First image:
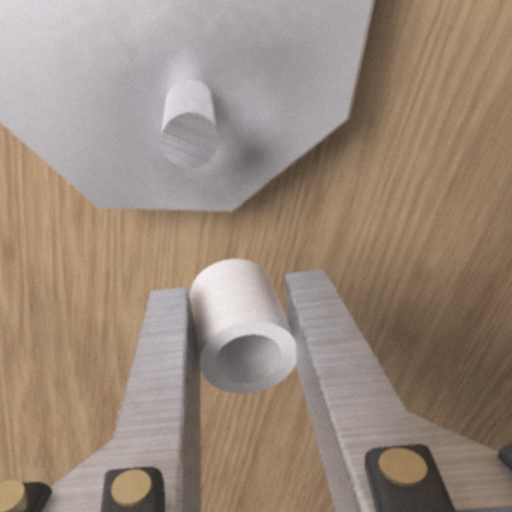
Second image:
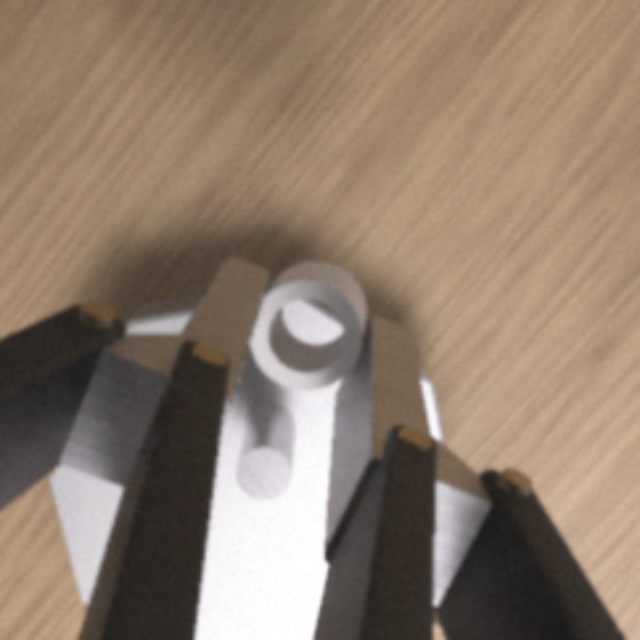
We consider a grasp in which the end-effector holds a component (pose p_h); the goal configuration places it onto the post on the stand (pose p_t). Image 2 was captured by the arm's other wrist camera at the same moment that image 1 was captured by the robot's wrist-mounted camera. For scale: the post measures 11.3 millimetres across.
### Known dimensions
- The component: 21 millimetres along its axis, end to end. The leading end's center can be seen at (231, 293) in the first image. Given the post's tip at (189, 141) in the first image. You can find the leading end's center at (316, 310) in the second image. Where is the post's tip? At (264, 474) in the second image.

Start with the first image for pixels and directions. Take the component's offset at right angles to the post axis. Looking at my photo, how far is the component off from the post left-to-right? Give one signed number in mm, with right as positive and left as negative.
+6 mm
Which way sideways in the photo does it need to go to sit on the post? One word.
left
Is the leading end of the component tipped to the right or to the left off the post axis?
Left
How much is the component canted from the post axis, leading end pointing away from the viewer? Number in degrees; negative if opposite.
-0.8
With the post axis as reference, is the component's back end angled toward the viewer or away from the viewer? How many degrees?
0.8° away
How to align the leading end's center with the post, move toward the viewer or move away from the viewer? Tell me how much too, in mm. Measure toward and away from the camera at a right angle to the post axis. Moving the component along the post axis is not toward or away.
35 mm toward
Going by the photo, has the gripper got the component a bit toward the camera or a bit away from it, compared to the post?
A bit away from the camera, 35 mm.
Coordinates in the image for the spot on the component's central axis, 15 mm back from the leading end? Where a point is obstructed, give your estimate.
(242, 337)
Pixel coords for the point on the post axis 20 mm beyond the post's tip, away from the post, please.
(189, 183)
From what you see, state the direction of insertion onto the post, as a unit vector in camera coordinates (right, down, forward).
[0.04, -0.56, 0.83]
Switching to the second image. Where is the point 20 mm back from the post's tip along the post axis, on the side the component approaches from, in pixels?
(257, 519)
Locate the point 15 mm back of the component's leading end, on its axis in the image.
(309, 328)
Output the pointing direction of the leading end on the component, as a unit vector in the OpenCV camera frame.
[0.01, -0.18, 0.98]
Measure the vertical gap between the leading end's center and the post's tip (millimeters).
3
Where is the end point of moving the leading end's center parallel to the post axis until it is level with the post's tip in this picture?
(316, 306)
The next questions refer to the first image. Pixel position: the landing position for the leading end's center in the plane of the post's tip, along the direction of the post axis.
(230, 284)
